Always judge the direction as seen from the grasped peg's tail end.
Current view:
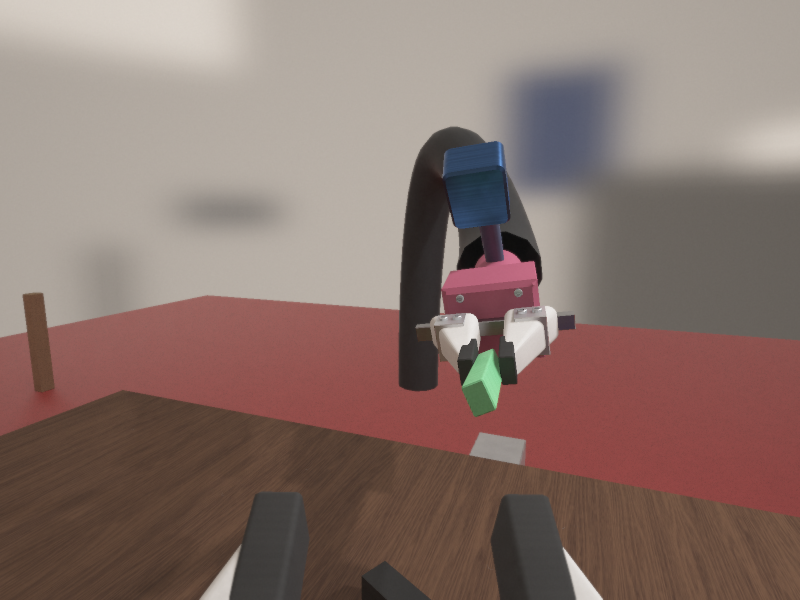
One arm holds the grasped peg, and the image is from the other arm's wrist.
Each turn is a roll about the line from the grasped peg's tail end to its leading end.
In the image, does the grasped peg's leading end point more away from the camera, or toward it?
Toward
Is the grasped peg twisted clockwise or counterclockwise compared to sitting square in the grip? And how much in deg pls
18° clockwise
